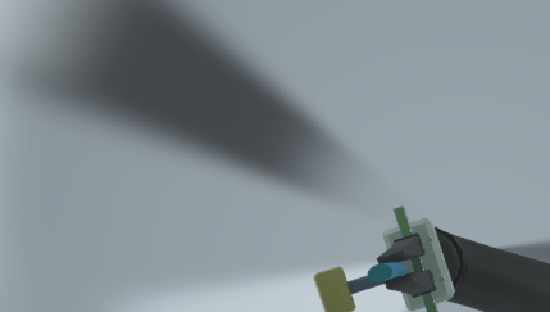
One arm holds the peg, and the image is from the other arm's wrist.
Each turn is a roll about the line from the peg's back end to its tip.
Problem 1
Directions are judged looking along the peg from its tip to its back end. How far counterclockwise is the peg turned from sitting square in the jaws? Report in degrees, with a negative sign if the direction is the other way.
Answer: -5
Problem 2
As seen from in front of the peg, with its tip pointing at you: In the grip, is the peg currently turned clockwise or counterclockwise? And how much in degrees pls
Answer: 5 degrees clockwise
